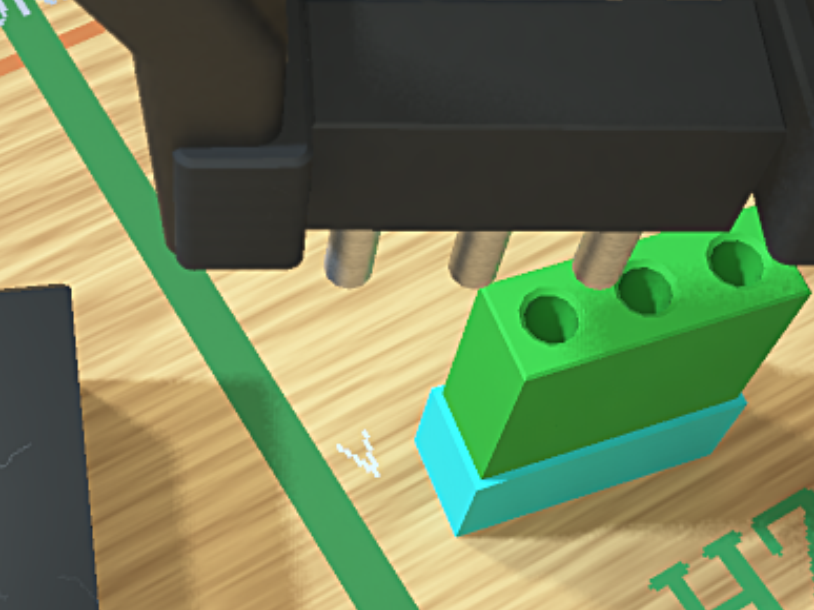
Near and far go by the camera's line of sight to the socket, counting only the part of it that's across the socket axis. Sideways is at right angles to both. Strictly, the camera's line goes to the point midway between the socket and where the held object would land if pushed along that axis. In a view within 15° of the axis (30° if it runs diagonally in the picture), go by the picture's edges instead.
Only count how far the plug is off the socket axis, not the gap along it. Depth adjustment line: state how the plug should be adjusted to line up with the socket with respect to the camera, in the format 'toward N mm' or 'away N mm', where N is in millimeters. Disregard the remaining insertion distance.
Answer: away 24 mm
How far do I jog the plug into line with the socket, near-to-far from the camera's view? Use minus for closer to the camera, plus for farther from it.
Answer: +24 mm
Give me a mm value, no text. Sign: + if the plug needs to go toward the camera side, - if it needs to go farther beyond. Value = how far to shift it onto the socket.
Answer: -24
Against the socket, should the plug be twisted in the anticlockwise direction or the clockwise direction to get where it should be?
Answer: anticlockwise
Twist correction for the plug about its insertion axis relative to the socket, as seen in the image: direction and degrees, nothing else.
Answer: counterclockwise 18°
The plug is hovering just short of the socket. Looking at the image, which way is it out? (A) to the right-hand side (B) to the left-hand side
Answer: B
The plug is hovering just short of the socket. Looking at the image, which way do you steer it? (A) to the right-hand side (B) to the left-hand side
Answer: A
